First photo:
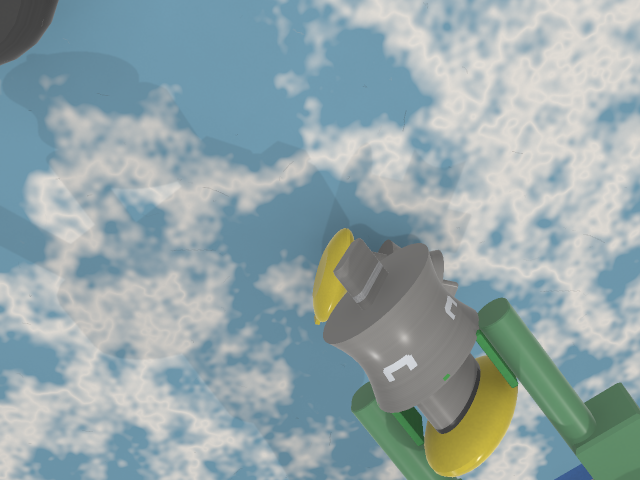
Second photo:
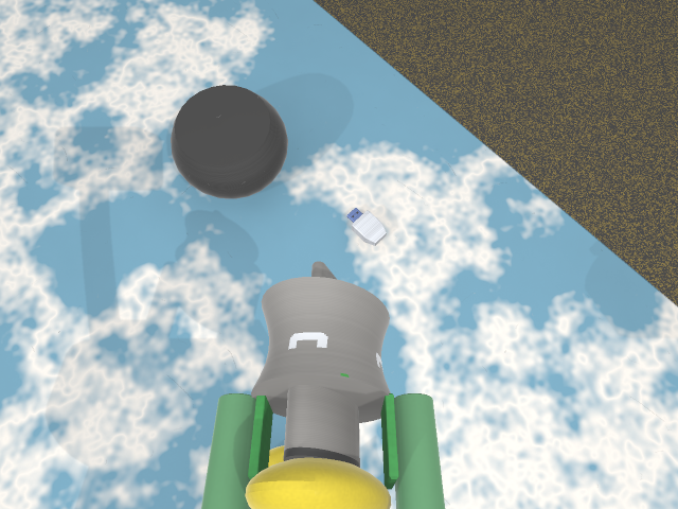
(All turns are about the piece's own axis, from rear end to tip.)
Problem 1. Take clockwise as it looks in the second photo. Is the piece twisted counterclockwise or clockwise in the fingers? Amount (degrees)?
21.2° counterclockwise
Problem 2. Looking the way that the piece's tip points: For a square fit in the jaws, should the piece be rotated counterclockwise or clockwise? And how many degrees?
21.2° clockwise
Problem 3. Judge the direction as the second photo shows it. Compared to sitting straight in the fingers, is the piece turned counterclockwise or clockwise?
Counterclockwise
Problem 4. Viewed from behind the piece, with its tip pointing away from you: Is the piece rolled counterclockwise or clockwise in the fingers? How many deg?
21.2° counterclockwise
